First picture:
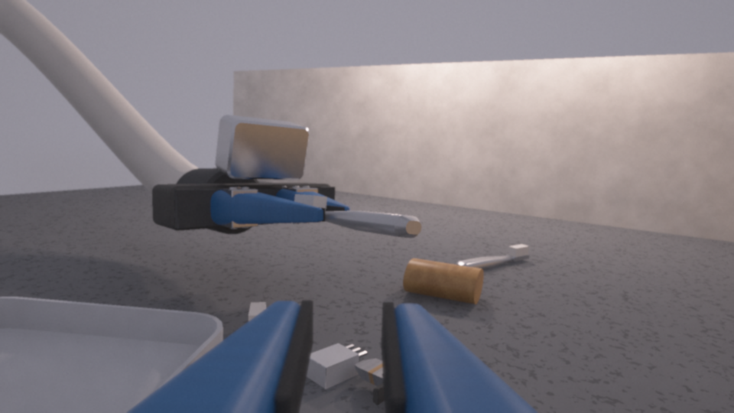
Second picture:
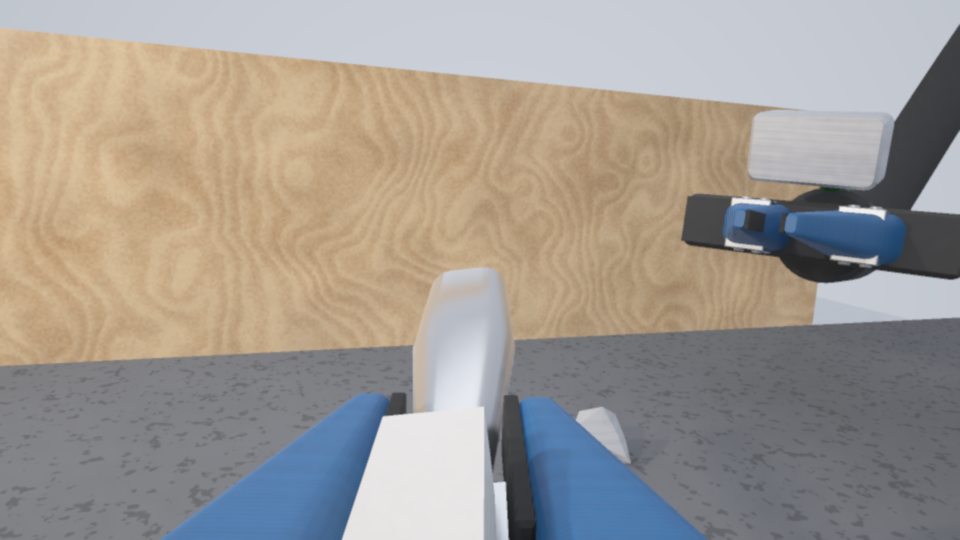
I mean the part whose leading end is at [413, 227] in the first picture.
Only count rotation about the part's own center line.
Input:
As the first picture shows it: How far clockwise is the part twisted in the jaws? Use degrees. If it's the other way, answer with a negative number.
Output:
+8

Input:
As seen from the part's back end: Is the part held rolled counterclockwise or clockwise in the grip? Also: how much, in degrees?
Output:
8° counterclockwise

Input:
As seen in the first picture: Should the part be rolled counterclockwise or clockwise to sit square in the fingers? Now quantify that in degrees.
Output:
8° counterclockwise

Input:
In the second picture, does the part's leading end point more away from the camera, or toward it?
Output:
Away
